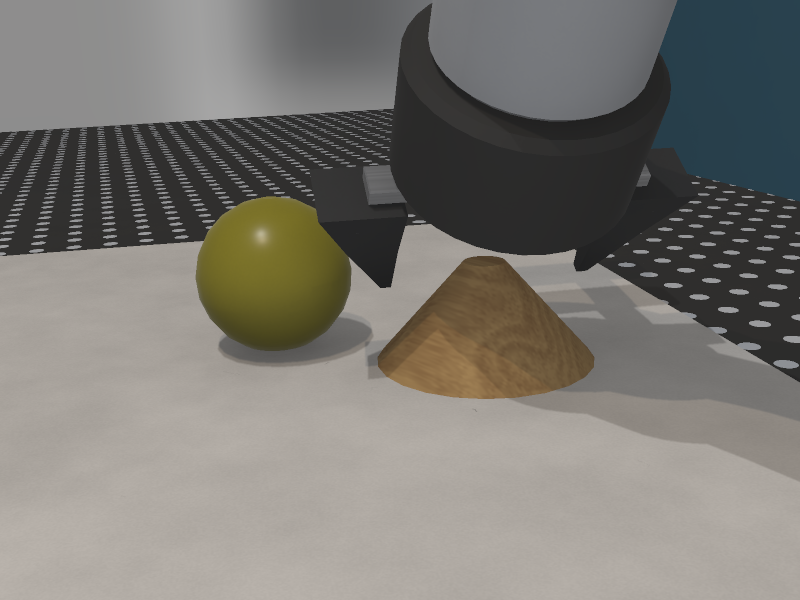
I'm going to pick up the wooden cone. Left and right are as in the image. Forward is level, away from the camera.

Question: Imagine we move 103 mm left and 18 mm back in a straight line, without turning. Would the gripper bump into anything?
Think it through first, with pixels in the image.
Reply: Path of the gripper's tip: [484, 275] to [207, 296]
Height above the table: 27 mm to 27 mm
After 12 mm, a finger hits the ball at [343, 275].
Answer: Yes.
